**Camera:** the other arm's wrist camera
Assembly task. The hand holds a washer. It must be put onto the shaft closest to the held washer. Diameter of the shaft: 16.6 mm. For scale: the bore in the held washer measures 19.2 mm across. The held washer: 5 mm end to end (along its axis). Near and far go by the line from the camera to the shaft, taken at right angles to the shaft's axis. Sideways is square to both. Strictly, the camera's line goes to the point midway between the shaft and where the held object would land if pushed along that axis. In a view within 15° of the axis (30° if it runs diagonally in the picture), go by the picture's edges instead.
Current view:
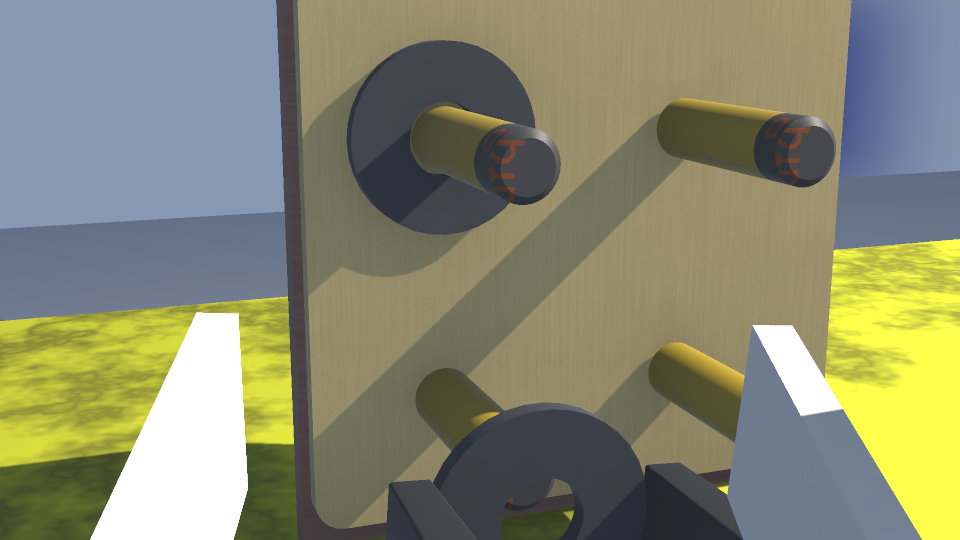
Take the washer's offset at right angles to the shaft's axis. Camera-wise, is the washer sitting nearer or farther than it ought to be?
farther
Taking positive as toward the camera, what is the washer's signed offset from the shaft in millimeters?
-1 mm
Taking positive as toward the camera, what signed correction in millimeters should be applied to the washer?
+1 mm
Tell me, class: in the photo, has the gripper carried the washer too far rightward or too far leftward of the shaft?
It has carried it too far leftward.
